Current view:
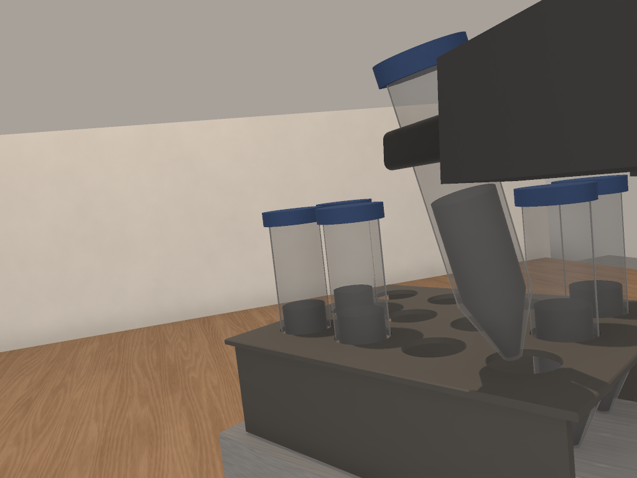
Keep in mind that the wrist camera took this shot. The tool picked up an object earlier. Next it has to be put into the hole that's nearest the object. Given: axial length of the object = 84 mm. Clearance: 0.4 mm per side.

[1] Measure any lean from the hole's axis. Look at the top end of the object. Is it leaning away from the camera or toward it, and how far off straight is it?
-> Toward the camera, 8 degrees

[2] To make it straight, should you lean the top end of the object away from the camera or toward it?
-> away

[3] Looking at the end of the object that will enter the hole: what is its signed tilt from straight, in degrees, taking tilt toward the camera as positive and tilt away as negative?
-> -8°

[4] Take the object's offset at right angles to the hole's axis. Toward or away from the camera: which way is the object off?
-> Toward the camera

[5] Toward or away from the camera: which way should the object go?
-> Away from the camera

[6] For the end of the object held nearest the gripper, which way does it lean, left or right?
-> left

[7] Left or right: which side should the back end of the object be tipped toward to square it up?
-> Right

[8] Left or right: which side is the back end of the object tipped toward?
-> Left

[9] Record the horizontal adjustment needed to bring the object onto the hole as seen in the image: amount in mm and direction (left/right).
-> 3 mm right

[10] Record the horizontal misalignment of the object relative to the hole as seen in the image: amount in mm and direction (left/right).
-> 3 mm left
